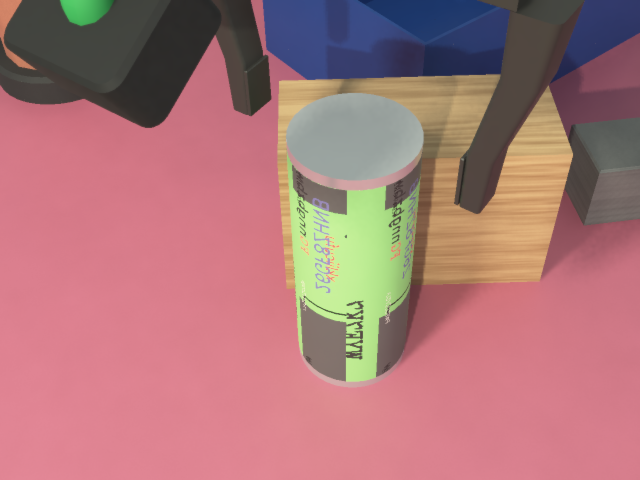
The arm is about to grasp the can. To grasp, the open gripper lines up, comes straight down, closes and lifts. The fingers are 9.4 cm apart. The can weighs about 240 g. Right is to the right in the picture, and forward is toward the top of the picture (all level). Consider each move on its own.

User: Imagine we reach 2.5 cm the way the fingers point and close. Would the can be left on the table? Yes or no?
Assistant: No

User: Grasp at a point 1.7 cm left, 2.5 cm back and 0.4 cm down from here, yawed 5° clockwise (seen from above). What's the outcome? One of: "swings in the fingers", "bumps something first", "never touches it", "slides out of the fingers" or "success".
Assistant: slides out of the fingers

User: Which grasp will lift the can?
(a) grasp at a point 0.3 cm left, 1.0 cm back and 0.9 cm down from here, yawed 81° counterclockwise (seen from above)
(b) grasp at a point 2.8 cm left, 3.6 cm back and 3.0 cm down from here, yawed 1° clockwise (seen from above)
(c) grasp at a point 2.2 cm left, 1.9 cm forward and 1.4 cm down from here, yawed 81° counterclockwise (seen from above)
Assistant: (a)

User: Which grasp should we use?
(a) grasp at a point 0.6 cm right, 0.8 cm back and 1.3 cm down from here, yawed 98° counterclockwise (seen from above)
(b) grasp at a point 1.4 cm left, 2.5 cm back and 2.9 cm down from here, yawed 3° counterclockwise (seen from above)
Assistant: (a)

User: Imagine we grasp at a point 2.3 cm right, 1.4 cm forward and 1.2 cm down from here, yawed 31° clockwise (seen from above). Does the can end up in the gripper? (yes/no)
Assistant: no

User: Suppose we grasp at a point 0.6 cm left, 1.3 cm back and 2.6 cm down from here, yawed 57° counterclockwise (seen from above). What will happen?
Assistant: It's held firmly, and lifts cleanly.
